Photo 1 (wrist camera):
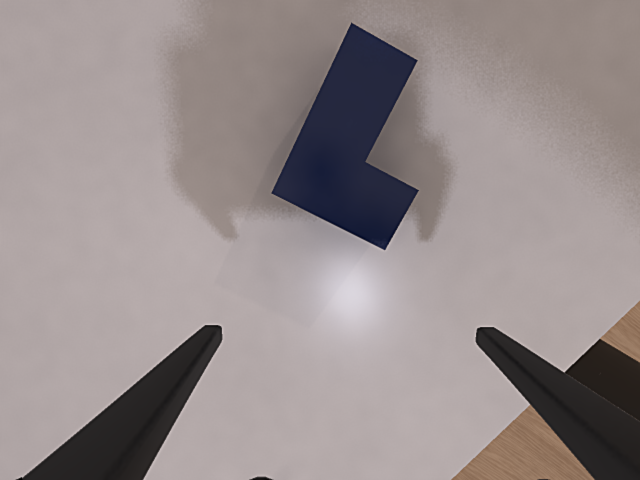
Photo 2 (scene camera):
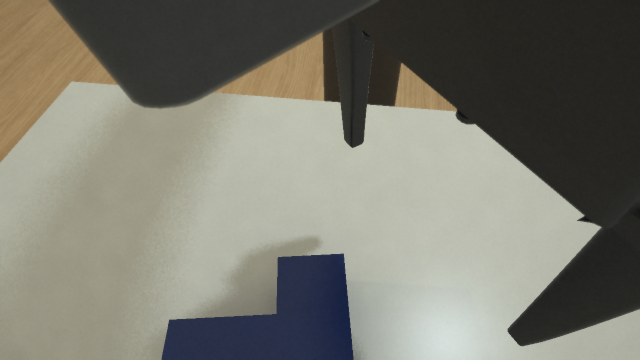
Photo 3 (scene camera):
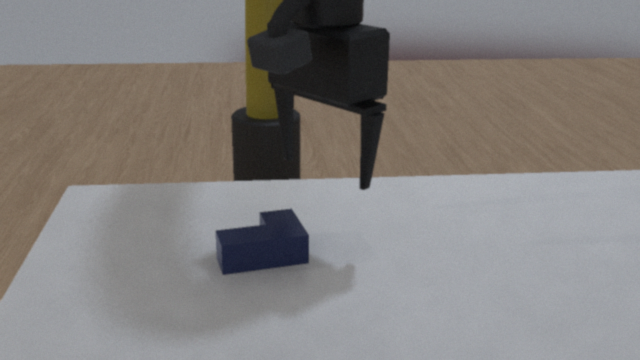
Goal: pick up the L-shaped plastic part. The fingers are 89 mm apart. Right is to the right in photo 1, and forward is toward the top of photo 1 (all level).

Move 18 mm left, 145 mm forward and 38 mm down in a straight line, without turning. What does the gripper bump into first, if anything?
Nothing
